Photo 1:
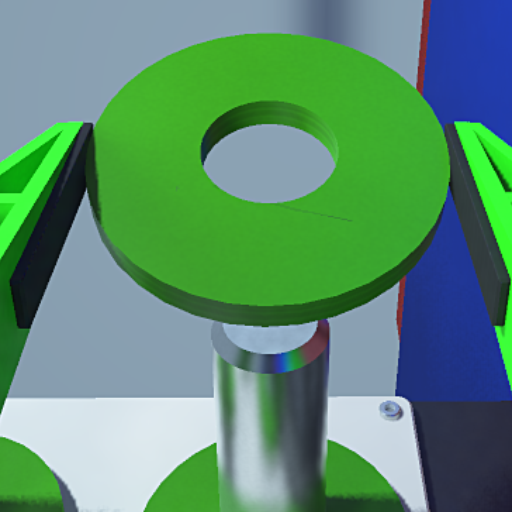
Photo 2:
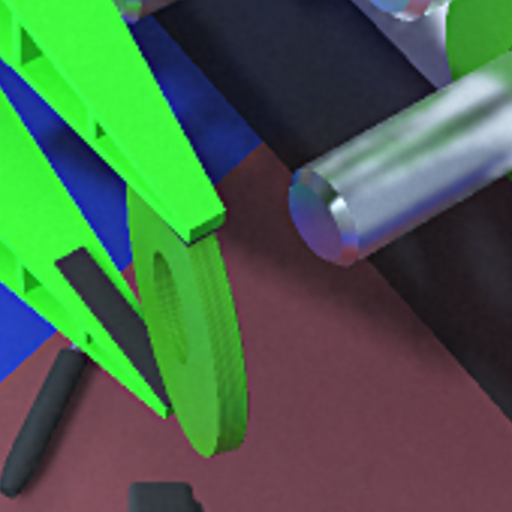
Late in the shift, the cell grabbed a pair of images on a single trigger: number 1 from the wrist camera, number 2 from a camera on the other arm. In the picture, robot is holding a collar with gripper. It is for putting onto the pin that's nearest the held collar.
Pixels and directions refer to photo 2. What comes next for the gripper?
Tilt the collar's rear end 16.1 degrees down in the image and 8.7 degrees towards the camera, pivoting on its leading end. Shift the collar 1.8 mm up in the image and 0.7 mm away from the camera. Then slide it straight on.
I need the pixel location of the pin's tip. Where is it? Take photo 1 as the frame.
(270, 320)
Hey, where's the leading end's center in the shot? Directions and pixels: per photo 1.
(269, 172)
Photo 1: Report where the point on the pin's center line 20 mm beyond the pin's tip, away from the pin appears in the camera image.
(269, 214)
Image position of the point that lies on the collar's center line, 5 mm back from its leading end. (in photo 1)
(269, 149)
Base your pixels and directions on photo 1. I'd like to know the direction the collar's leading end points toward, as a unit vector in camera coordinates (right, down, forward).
[-0.03, 0.71, 0.70]
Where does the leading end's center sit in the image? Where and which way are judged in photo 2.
(199, 301)
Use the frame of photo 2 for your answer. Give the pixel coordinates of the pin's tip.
(314, 222)
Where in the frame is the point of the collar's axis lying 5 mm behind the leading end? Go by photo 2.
(170, 308)
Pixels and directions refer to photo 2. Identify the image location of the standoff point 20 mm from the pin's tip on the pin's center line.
(221, 276)
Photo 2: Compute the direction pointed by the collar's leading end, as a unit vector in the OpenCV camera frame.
[0.96, -0.23, 0.13]
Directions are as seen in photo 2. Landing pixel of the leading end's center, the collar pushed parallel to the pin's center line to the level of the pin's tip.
(321, 230)
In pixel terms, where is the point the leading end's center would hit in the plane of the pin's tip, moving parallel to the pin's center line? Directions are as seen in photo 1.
(271, 312)
